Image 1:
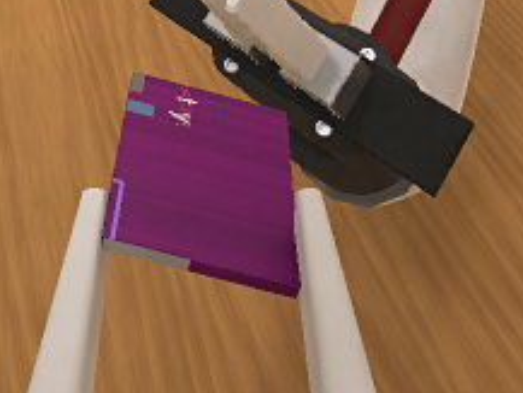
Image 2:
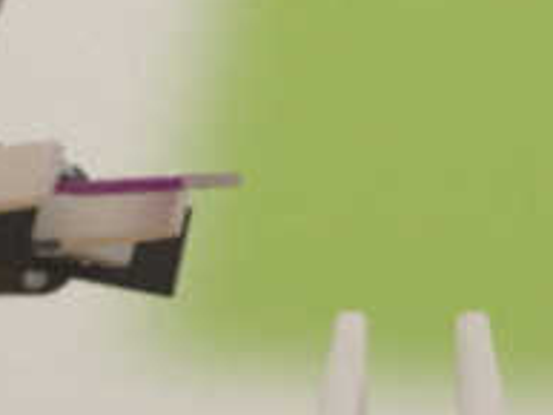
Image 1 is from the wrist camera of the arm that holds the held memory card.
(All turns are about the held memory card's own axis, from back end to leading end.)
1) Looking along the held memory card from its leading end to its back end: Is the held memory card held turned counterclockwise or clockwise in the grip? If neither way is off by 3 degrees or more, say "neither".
Counterclockwise
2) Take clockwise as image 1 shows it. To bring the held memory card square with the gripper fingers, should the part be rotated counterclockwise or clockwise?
Counterclockwise
